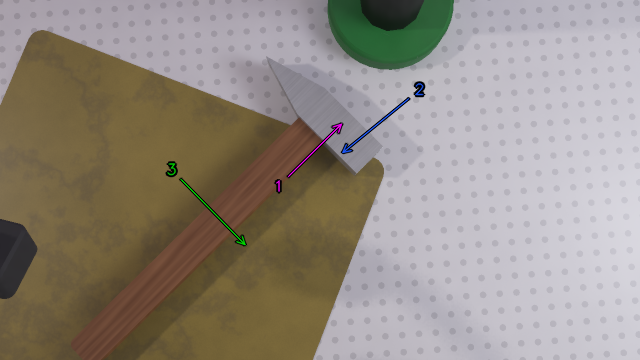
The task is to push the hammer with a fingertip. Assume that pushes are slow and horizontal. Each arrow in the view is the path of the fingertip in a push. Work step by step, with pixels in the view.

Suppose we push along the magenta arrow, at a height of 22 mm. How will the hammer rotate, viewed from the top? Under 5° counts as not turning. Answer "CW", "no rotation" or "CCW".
Center of mass: [311, 135]
Path: [288, 176] to [341, 124]
Looking along the push, its line passes 10 mm right of the center of mass.
Pushing on the right turns it counterclockwise.
Answer: CCW
